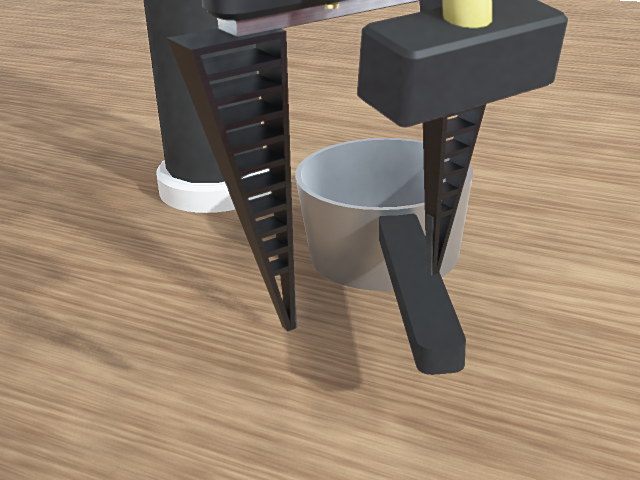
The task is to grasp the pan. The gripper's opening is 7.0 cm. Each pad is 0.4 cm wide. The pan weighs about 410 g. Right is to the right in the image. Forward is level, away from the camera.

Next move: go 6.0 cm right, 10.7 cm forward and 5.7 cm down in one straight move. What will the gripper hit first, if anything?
The pan
